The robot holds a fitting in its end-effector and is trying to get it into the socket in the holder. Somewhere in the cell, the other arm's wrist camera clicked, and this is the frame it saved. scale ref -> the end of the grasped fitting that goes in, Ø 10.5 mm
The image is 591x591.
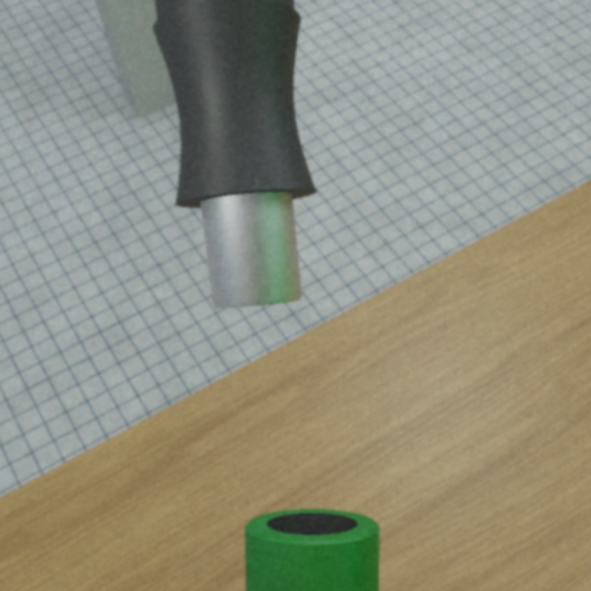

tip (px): (258, 304)
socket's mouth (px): (312, 523)
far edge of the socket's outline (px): (310, 512)
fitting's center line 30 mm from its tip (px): (227, 27)
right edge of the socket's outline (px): (357, 522)
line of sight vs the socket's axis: 76°
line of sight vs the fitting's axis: 88°
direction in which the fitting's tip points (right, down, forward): [0.10, 0.98, 0.20]
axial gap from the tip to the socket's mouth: 28 mm
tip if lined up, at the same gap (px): (312, 307)
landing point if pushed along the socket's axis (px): (259, 537)

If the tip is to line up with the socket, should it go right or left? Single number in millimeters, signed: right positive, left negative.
7

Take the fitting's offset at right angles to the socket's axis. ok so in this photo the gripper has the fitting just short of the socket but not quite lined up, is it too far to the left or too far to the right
too far to the left

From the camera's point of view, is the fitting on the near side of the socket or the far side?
The near side.

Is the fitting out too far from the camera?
No

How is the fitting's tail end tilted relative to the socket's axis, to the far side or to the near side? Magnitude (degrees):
near side, 6°
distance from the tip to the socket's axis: 10 mm
